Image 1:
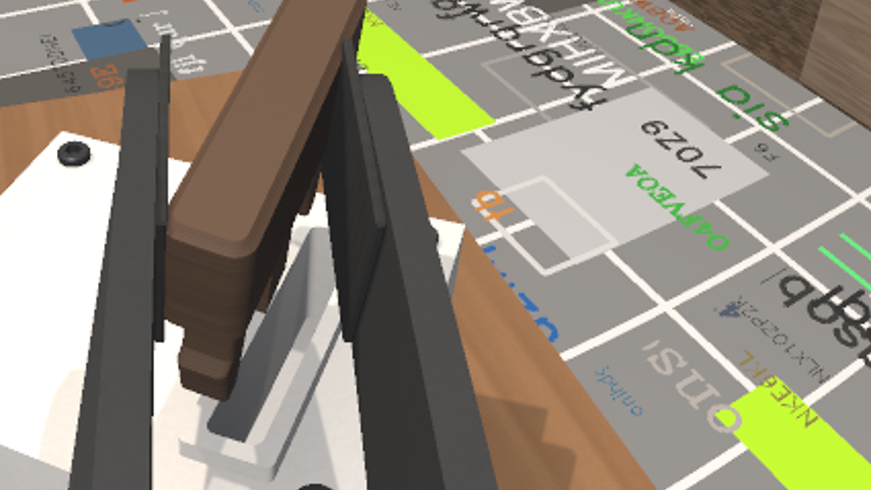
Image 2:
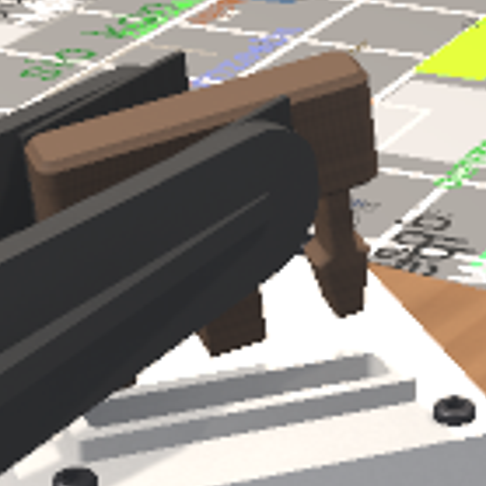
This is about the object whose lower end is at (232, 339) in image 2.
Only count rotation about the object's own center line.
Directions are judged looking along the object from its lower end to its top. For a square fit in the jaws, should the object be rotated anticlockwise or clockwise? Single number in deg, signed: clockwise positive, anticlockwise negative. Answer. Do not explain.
+22.5
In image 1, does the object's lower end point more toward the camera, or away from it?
away
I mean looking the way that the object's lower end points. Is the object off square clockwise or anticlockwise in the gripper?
clockwise
